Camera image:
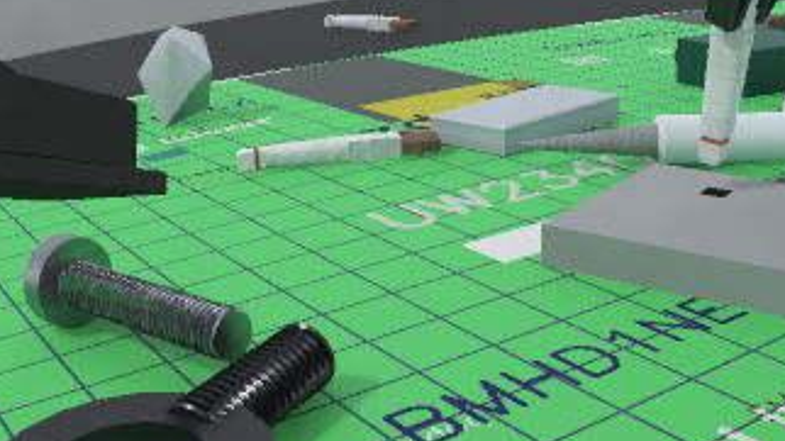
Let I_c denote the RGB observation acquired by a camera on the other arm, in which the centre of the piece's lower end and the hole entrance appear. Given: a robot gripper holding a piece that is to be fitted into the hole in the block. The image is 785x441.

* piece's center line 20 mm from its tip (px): (727, 61)
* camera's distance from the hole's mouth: 20.7 cm
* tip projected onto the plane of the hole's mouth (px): (710, 189)
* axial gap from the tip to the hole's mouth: 0.53 cm
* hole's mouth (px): (715, 192)
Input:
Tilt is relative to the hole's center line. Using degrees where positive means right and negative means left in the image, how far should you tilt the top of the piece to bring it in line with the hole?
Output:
-7°
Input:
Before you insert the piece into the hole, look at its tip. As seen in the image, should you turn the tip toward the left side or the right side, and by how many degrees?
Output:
The right side, 7 degrees
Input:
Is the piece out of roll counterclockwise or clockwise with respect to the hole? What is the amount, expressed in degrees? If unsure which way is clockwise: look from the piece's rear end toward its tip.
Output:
Unclear from this view: somewhere between 11° clockwise and 41° counterclockwise. I'd look again from closer, or from another side.
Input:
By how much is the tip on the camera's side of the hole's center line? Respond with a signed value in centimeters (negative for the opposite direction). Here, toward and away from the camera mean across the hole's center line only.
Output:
-0.20
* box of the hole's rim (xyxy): [699, 187, 732, 197]
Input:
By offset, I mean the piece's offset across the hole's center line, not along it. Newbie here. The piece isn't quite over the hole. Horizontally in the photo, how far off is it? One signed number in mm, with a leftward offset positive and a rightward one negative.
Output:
+1.1 mm
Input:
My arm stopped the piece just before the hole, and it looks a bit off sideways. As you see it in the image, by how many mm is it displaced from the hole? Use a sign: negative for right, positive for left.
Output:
+1.1 mm
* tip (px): (711, 162)
